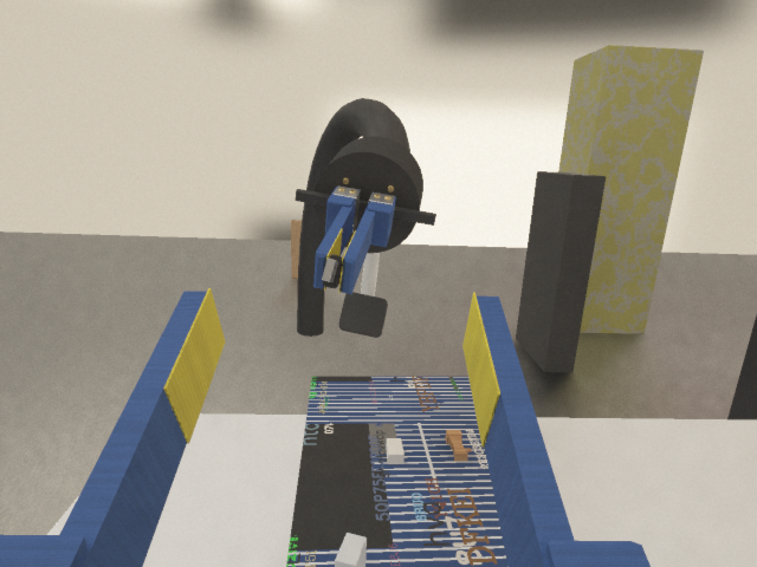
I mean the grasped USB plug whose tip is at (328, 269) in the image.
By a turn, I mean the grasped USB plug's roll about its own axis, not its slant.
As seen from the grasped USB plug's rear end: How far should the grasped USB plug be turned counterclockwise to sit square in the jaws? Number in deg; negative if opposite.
-5
